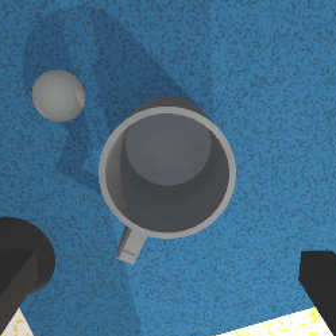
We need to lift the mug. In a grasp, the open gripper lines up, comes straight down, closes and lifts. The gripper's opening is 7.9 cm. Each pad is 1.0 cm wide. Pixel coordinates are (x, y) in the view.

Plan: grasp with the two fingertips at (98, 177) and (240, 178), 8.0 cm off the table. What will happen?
It's held firmly, and lifts cleanly.
